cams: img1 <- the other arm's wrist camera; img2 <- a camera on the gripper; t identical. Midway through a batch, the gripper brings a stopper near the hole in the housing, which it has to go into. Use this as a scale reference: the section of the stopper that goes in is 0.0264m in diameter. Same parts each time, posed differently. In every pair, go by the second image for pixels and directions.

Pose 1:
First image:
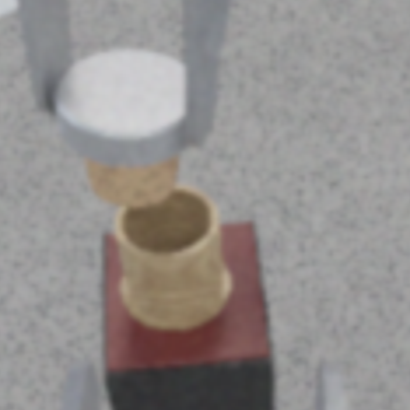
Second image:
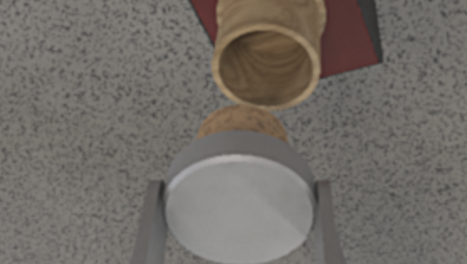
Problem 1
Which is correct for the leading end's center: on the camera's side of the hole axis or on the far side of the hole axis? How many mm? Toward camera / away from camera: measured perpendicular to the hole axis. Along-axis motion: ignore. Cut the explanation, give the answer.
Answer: 8 mm to the far side
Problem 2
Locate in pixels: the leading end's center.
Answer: (242, 140)
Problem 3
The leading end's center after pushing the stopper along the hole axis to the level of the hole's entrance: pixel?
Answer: (248, 89)

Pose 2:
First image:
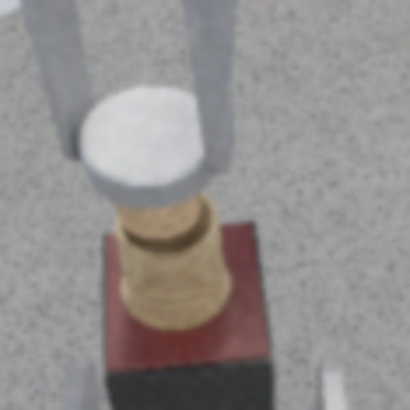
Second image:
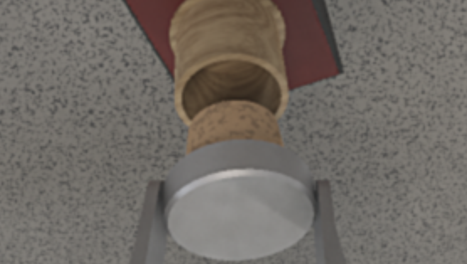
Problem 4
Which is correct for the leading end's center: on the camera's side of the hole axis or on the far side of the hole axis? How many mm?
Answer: 4 mm to the far side
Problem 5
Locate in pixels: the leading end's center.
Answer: (233, 132)
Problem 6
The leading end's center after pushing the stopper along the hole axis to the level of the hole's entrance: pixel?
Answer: (231, 109)

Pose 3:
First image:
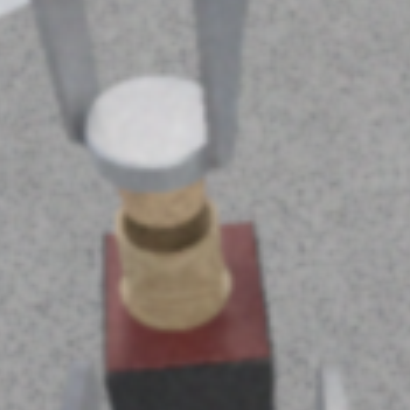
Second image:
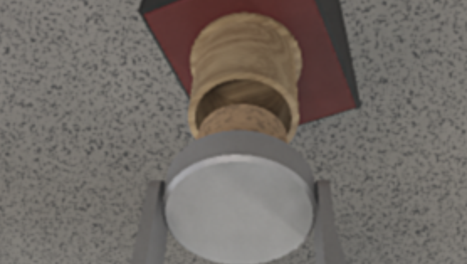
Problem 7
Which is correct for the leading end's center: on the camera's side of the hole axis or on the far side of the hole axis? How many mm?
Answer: 0 mm
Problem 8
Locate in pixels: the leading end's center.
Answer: (242, 140)
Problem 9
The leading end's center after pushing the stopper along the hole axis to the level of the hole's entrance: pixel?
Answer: (243, 119)

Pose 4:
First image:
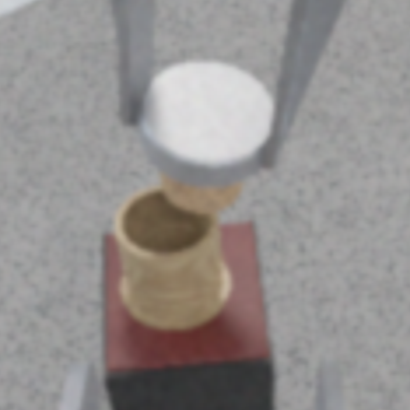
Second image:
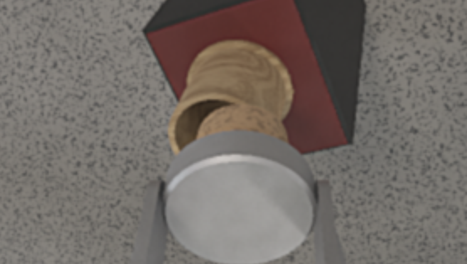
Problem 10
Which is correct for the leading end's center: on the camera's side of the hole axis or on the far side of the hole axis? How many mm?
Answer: 10 mm to the camera's side
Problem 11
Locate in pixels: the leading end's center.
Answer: (242, 140)
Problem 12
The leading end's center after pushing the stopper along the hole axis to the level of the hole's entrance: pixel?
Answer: (249, 119)

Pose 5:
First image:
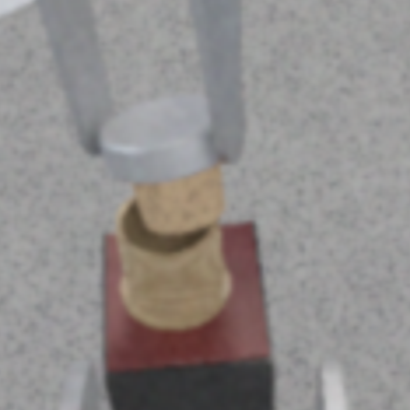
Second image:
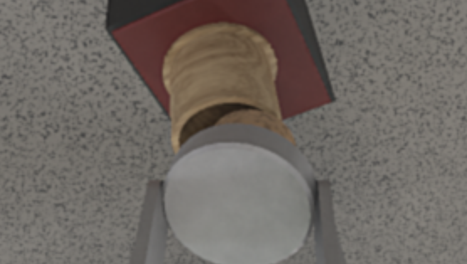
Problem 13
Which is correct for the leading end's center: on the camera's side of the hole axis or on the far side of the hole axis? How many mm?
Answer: 0 mm
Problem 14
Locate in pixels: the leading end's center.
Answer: (252, 149)
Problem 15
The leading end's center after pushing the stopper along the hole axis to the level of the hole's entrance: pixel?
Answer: (250, 137)

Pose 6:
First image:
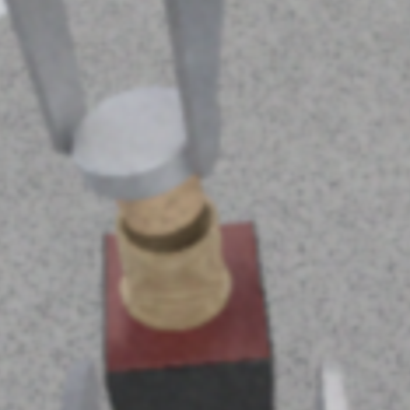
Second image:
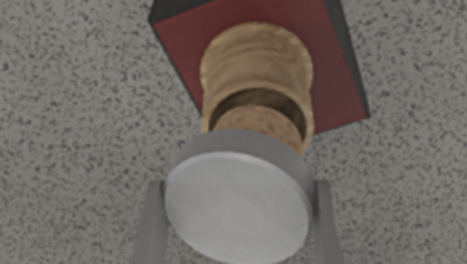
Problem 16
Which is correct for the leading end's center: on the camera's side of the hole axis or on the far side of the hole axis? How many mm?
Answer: 0 mm
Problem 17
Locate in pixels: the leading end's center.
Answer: (257, 142)
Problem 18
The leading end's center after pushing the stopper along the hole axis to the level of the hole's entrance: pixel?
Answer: (257, 129)
